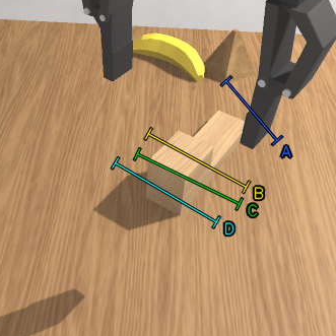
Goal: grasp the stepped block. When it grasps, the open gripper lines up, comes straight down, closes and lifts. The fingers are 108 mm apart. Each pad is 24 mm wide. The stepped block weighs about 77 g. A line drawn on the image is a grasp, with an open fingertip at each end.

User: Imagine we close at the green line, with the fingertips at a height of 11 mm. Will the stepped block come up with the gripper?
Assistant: Yes
